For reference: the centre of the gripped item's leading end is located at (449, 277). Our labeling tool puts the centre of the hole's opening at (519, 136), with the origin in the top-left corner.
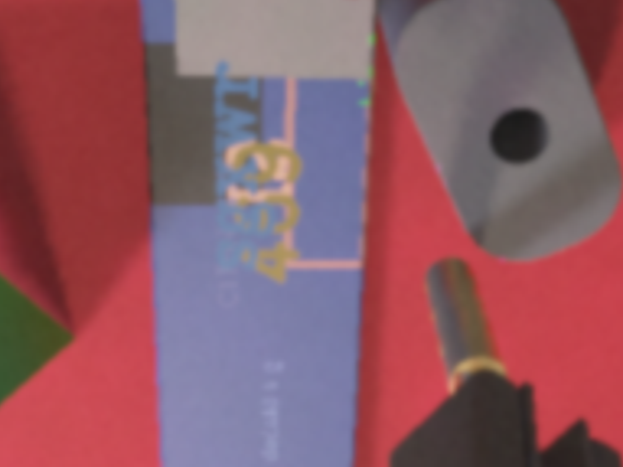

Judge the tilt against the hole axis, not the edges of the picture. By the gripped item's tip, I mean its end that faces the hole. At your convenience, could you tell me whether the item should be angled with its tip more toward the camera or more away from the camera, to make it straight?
Toward

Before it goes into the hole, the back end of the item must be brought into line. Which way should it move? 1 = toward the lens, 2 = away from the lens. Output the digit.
2

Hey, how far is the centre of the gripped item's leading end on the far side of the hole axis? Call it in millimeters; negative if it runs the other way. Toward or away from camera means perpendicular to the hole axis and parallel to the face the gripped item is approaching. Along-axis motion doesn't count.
16.6

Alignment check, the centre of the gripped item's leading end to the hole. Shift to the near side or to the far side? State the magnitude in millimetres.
Near side, 16.6 mm

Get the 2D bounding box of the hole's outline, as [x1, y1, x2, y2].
[489, 107, 550, 164]

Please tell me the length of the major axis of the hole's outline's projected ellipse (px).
63 px

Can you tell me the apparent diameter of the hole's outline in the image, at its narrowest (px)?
56 px

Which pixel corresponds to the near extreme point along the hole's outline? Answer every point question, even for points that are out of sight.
(510, 109)

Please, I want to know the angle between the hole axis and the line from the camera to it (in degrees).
26°

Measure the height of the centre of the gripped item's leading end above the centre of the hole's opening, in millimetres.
0.9 mm

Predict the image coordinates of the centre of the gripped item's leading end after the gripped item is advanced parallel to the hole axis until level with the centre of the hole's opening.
(448, 274)

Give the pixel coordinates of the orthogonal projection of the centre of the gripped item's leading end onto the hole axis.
(521, 138)
